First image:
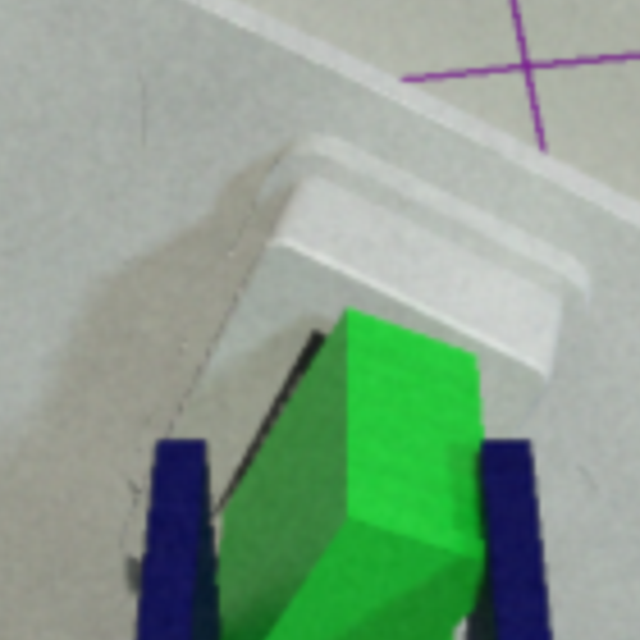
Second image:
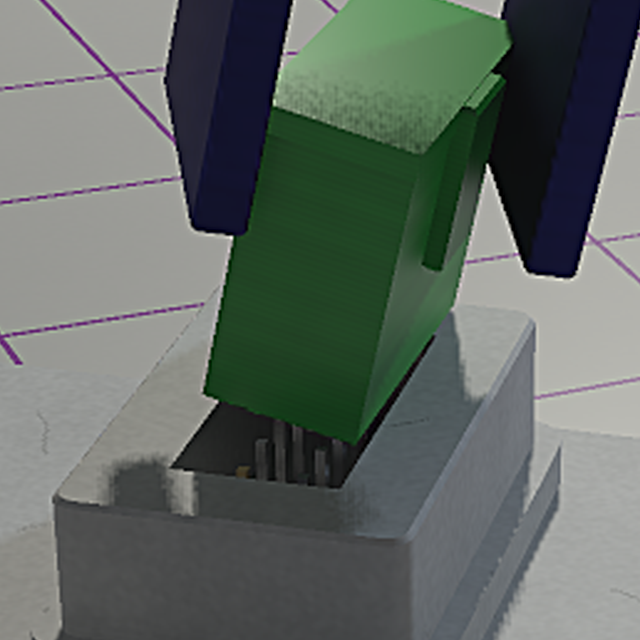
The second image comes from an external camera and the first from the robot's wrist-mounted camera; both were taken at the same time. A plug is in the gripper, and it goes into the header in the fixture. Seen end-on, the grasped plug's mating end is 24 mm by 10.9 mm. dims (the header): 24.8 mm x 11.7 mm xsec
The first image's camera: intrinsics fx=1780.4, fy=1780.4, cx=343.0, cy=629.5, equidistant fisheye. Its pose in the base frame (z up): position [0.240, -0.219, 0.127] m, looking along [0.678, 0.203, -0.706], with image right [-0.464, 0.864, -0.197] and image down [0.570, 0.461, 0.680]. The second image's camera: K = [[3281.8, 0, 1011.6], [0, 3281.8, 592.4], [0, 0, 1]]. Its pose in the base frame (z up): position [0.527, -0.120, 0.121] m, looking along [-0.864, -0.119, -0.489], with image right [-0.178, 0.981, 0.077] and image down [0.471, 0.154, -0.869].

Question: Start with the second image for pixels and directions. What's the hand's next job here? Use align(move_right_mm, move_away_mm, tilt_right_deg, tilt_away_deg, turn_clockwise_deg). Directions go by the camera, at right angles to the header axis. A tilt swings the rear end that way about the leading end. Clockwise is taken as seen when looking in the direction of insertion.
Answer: align(-1.8, -5.1, -12, 4, -1)
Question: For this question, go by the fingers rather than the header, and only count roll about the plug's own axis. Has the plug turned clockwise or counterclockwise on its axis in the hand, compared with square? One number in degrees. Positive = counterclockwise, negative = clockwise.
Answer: -25
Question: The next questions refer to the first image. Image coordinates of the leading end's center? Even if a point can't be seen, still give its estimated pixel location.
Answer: x=344, y=434
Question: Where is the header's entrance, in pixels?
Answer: x=318, y=468
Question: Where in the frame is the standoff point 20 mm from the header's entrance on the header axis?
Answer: x=261, y=636
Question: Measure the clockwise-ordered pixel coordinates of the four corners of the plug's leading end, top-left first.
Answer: x=346, y=303, x=477, y=352, x=342, y=550, x=222, y=511
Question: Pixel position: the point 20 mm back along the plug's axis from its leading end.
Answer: x=344, y=626
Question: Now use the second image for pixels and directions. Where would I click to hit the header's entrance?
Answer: x=308, y=399
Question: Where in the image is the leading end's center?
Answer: x=333, y=350
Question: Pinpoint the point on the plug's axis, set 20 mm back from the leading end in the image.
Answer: x=388, y=98
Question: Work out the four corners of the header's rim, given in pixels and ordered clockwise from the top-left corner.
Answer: x=280, y=317, x=436, y=335, x=340, y=489, x=168, y=468
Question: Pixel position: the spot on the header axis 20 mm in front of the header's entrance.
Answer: x=300, y=131
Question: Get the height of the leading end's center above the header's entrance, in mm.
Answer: 1 mm
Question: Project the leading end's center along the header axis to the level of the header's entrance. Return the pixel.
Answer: x=333, y=367
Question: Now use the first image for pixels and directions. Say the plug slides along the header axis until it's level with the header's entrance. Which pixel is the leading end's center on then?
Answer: x=347, y=424
